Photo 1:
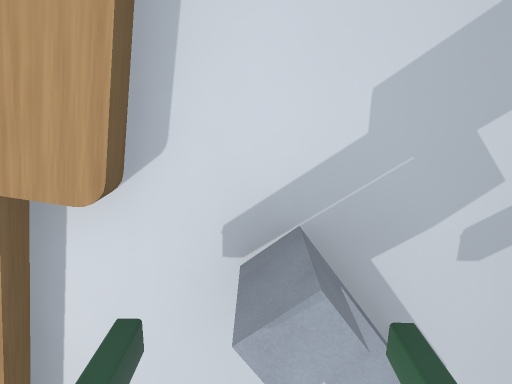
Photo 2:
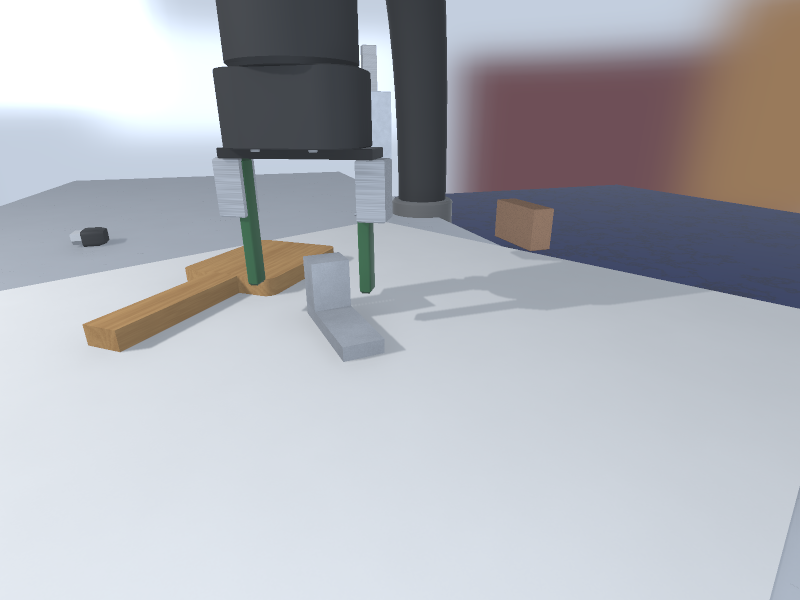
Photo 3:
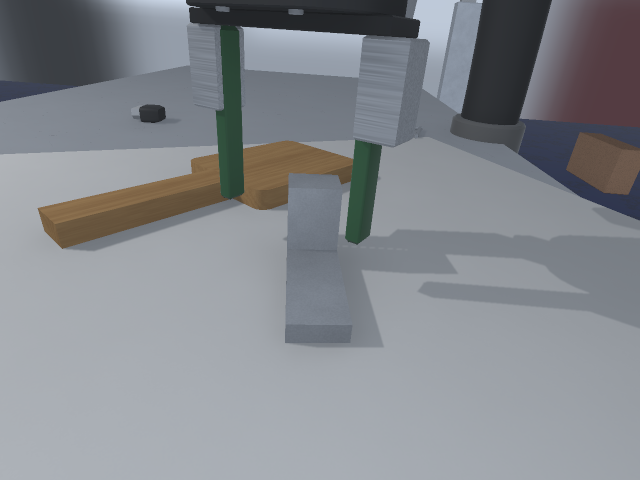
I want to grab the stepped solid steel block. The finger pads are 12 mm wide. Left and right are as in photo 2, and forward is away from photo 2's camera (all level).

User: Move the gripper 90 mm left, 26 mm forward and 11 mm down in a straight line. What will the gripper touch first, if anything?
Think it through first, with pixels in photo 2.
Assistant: Path of the gripper's tip: [311, 287] to [194, 290]
Height above the table: 23 mm to 12 mm
After 13 mm, a finger hits the stepped solid steel block at [345, 260].
Answer: The stepped solid steel block
